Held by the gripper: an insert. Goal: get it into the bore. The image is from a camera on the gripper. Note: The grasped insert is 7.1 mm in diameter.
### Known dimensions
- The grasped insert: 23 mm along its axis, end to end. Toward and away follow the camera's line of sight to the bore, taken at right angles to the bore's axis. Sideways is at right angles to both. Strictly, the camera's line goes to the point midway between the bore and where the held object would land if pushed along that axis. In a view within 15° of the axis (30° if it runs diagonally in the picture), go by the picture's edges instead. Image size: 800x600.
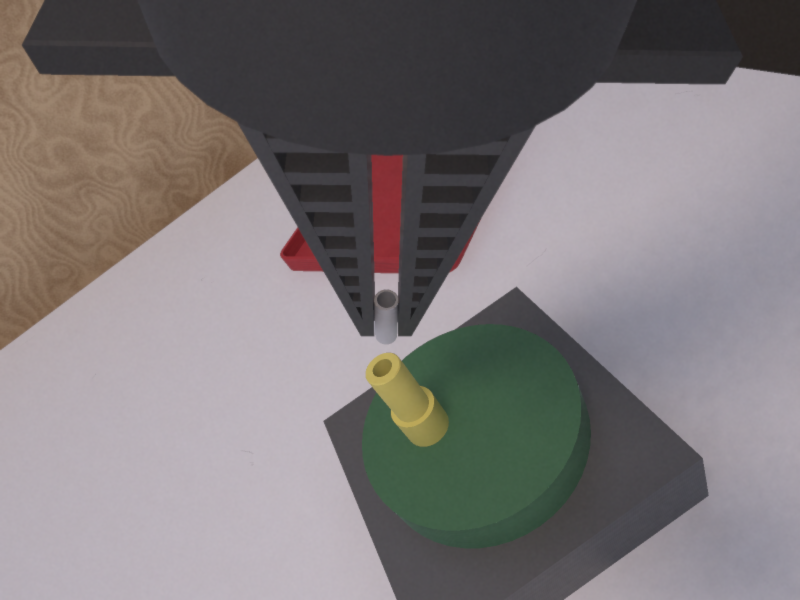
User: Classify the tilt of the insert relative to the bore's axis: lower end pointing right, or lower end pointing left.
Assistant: left
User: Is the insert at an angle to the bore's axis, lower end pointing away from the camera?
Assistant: yes
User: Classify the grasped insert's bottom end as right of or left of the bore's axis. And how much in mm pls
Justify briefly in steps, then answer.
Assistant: Lower end at (386, 334), bore at (382, 367)
Gap along the axis ≈ 13.0 mm
Pushed straight in, it lands at (402, 357)
Its miss has a component of 22.7 px right
Scale that way ≈ 2.96 px/mm
Offset = 22.7 / 2.96 = 7.7 mm
Final answer: 7.7 mm right
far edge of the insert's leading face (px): (381, 325)
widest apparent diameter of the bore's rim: 22 px
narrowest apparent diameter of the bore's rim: 15 px
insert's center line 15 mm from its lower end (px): (386, 312)
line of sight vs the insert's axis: 26°
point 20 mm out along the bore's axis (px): (354, 332)
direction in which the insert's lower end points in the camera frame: [-0.02, 0.50, 0.87]
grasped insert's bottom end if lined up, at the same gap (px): (364, 345)
